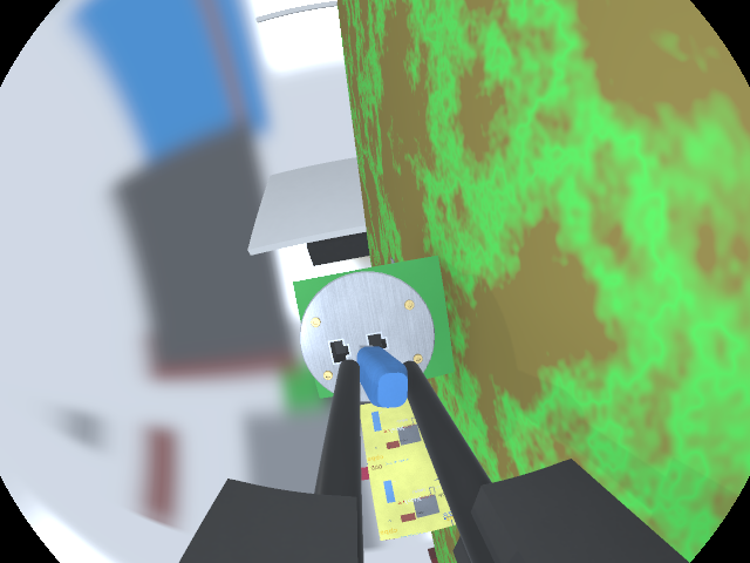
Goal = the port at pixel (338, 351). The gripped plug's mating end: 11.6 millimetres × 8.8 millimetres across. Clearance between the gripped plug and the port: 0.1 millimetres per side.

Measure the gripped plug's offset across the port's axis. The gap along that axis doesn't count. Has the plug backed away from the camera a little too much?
No
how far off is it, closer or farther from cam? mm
closer, 2.3 mm
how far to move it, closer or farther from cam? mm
farther, 2.3 mm
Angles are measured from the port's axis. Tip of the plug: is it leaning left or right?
Left.
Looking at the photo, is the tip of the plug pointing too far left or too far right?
It's pointing too far left.
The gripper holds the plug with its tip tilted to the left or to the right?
The tip is tilted to the left.
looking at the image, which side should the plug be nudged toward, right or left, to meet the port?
left
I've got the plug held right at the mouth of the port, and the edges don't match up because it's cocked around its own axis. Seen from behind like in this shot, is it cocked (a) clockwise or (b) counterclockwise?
a
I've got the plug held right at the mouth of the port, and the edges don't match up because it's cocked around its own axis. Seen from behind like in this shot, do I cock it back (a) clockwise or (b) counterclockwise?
b
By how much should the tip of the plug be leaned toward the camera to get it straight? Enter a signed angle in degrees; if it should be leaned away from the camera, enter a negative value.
7°
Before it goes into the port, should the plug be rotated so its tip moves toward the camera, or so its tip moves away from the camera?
It should be rotated so its tip moves toward the camera.
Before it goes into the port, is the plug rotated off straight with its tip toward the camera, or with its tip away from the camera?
It's rotated with its tip away from the camera.
